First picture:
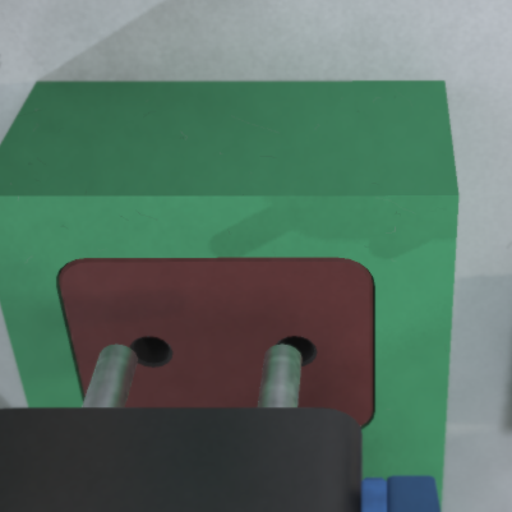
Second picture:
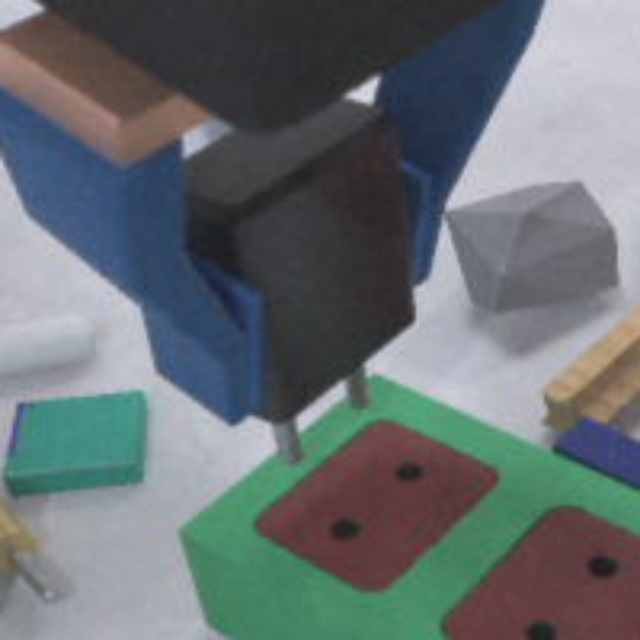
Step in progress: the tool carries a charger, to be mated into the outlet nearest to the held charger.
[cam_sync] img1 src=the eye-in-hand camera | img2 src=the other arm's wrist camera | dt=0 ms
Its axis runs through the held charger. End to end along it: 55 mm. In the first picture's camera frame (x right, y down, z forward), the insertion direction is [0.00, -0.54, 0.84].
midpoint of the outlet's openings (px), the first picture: (223, 351)
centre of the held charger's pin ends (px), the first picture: (201, 355)
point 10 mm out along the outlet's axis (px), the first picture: (212, 410)
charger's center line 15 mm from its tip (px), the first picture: (179, 458)
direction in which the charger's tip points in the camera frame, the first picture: [0.00, -0.51, 0.86]
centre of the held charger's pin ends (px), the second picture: (326, 432)
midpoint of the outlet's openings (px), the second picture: (377, 499)
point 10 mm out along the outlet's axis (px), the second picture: (372, 459)
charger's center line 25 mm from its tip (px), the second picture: (304, 314)
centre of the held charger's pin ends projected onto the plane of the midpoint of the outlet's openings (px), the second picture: (333, 478)
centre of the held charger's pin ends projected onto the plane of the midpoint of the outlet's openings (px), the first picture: (214, 289)
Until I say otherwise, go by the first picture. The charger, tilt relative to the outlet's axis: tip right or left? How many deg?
1° right
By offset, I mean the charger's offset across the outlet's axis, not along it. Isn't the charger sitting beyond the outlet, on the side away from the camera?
No
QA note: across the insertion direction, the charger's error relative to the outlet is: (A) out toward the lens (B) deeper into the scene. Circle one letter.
A
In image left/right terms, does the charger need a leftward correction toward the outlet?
No
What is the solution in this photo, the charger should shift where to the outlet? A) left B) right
B
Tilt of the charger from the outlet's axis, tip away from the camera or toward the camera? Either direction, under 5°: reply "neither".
neither
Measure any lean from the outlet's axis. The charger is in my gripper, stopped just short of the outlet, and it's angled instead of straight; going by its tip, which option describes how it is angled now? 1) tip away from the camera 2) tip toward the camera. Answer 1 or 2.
1
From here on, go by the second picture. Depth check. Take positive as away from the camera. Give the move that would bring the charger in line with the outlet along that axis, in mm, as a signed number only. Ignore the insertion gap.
-7.6
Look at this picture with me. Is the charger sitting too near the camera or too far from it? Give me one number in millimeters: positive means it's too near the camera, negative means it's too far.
-7.6 mm
